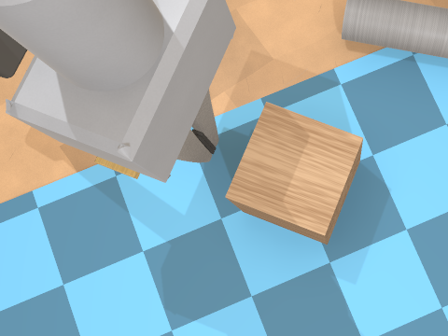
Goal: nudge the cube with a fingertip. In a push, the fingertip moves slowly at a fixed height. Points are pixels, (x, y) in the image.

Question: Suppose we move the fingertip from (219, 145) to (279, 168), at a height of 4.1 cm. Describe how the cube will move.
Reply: It slides along with almost no turn.
